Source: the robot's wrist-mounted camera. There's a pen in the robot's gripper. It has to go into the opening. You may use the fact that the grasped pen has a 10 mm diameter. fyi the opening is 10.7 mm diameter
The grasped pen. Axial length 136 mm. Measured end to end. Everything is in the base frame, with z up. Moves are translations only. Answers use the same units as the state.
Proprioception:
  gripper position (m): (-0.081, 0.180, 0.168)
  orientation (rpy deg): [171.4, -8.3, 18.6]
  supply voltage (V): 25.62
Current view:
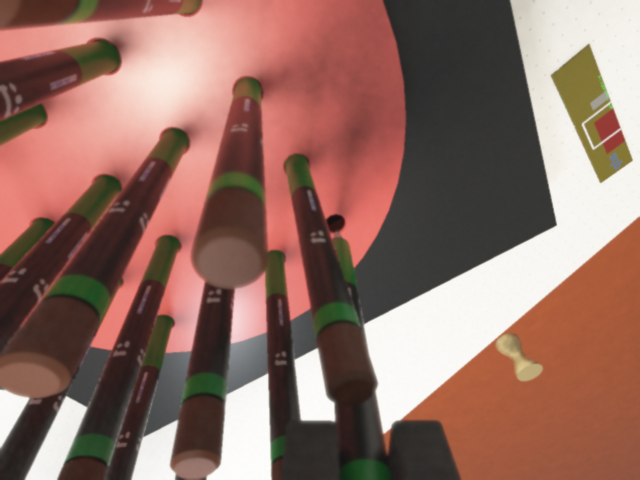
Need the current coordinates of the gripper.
(-0.081, 0.180, 0.168)
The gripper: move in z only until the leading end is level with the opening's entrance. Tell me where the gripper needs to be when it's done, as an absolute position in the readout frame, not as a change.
(-0.081, 0.180, 0.162)
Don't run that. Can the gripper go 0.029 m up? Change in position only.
(0.000, 0.000, 0.029)
